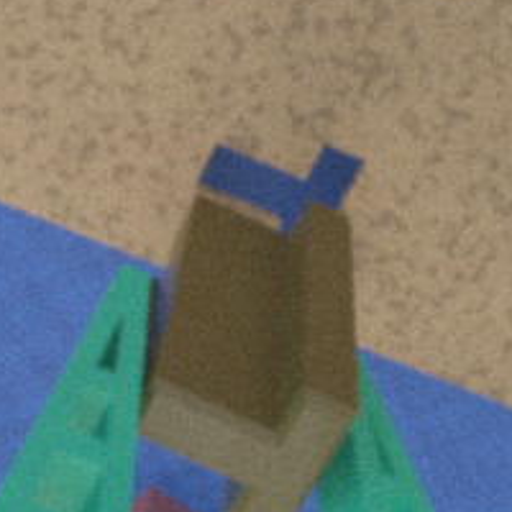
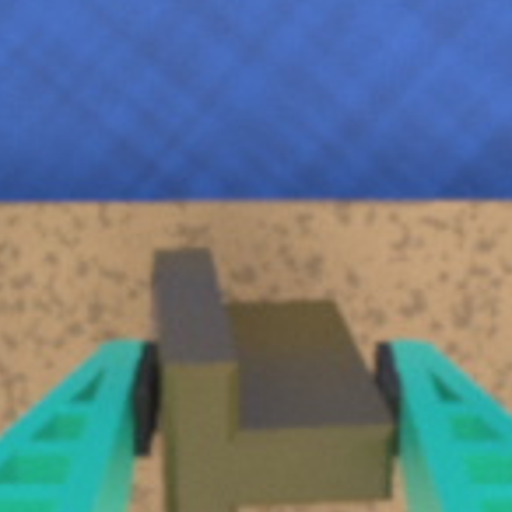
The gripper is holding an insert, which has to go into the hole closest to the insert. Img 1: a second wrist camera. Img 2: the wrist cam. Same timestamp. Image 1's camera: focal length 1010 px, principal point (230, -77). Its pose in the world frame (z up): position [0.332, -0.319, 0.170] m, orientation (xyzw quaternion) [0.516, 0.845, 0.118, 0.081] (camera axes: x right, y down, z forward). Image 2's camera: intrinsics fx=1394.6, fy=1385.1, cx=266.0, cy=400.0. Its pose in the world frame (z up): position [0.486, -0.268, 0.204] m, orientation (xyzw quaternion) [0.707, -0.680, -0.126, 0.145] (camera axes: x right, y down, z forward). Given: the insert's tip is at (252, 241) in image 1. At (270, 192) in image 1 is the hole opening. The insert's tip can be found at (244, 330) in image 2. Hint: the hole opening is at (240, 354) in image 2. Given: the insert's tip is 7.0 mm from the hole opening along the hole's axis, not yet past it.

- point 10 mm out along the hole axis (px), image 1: (271, 224)
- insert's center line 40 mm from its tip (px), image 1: (232, 406)
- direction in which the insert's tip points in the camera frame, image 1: [0.09, -0.25, 0.96]
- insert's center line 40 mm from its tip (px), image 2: (274, 443)
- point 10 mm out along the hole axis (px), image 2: (240, 379)
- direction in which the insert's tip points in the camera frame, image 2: [-0.10, -0.37, 0.92]
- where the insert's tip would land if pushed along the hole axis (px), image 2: (244, 314)
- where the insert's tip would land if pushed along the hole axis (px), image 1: (252, 218)

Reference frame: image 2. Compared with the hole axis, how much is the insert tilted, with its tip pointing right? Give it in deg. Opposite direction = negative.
-5

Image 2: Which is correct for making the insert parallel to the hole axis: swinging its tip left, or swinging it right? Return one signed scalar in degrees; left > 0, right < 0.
-5

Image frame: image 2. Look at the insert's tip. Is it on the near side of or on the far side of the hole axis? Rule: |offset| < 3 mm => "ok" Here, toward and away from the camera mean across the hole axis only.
near side

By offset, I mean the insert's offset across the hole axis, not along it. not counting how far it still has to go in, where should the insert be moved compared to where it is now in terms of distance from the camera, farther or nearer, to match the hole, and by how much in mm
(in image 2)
farther, 6 mm

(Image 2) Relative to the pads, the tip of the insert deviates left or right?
left

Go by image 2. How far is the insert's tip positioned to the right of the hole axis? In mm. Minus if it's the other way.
1

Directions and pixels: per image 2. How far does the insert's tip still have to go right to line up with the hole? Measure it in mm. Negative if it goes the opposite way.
-1

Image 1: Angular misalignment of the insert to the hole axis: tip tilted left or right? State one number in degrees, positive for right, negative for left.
4
